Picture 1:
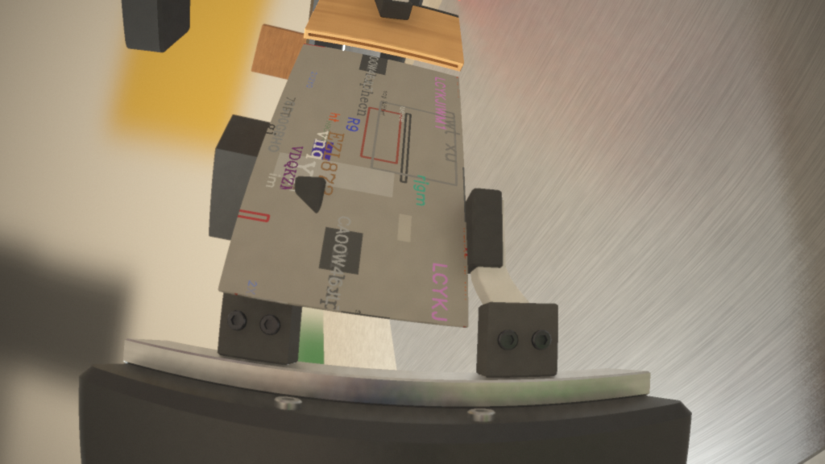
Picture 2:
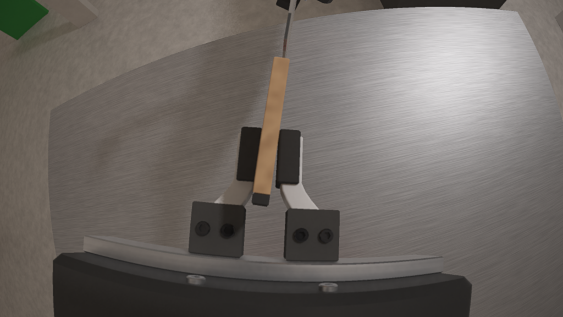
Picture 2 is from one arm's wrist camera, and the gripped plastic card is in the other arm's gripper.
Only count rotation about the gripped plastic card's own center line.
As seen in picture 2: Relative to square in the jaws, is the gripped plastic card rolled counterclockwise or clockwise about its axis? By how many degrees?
counterclockwise, 11.2°
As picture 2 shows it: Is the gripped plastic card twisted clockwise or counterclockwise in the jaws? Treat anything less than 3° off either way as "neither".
counterclockwise
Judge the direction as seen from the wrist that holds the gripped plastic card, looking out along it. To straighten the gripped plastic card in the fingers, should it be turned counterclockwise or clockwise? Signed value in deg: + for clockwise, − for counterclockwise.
-11.2
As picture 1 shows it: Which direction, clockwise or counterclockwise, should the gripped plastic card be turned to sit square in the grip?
counterclockwise
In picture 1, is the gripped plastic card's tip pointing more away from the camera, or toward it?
away
